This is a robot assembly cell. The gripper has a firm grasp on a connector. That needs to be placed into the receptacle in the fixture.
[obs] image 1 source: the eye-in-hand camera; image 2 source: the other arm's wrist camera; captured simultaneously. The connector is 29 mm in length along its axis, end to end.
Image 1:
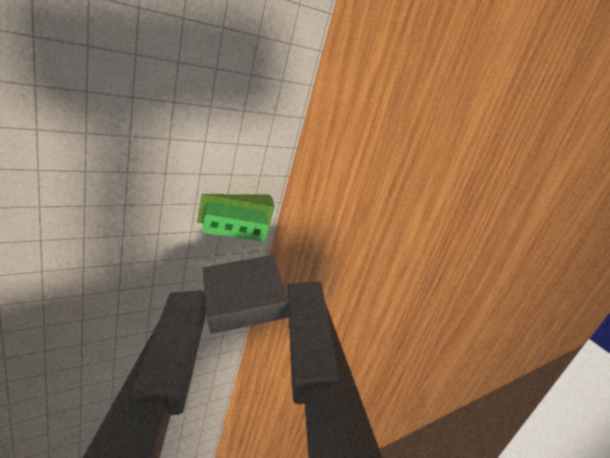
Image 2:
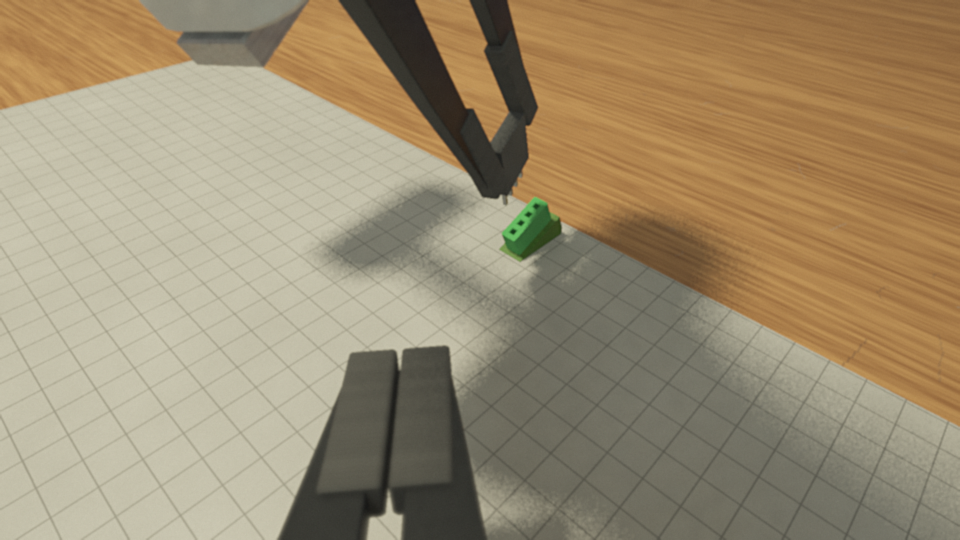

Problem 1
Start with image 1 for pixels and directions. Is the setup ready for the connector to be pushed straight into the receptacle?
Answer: No. Tilt the connector's back end 6.6 degrees left and 3.5 degrees toward the camera, pivoting on its tip. Roll it 17.9 degrees clockwise, as seen from its back end. Move the connector 1.3 mm away from the camera. Then push it straight in.
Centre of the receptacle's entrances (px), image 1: (235, 228)
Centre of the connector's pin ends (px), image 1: (236, 252)
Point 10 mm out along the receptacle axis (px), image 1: (235, 243)
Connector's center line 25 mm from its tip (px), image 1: (247, 307)
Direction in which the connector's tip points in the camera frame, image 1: [-0.25, -0.54, 0.80]
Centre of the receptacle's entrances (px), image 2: (524, 218)
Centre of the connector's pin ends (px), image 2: (513, 189)
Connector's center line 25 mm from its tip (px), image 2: (506, 140)
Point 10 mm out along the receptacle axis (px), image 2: (519, 203)
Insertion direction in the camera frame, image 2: [0.25, 0.52, 0.81]
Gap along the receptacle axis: 17.8 mm
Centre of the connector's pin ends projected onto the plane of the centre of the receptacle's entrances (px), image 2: (522, 217)
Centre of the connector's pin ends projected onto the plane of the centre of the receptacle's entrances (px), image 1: (236, 225)
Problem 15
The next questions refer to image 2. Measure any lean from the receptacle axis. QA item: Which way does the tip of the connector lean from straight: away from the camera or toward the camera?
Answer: The tip leans 2.6° toward the camera.
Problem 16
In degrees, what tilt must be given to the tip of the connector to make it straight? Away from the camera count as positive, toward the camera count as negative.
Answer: +2.6°
